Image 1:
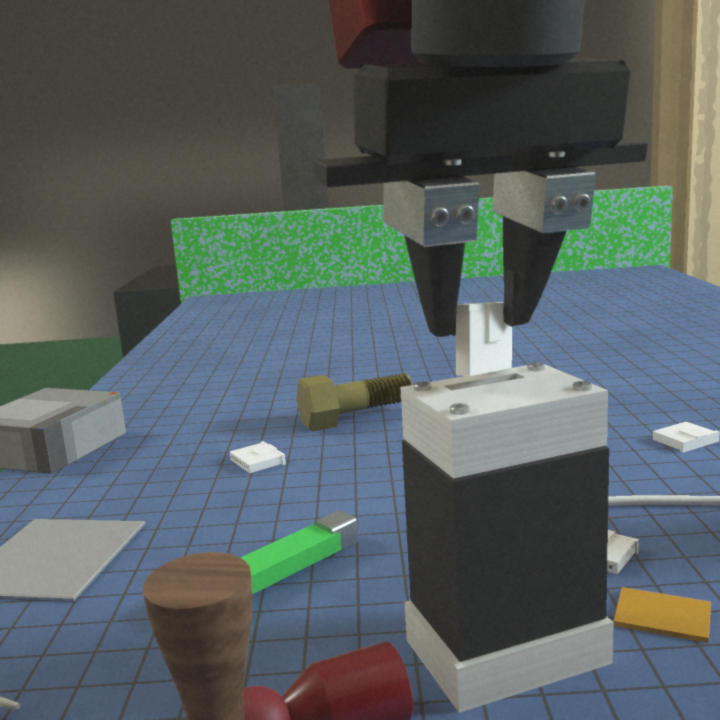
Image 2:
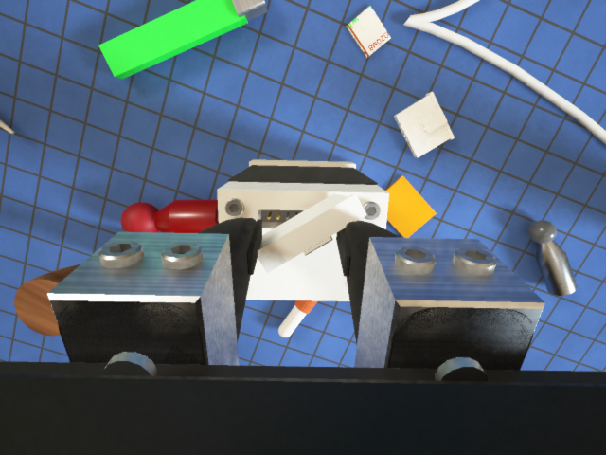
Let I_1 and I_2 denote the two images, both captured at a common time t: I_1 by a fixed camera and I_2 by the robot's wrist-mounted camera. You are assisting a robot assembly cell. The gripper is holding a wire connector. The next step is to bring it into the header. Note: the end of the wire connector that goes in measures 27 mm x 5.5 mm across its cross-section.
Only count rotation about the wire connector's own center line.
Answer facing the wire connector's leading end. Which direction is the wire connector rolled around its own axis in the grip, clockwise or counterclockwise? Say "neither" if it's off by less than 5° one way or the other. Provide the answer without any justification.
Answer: Clockwise
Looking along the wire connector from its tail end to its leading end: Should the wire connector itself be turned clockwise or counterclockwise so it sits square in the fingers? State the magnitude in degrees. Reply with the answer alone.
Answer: 31° clockwise
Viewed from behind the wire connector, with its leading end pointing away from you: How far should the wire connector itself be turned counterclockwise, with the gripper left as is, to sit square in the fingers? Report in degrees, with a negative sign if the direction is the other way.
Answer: -31
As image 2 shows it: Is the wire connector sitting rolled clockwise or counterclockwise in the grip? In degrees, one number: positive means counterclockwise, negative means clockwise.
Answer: 31
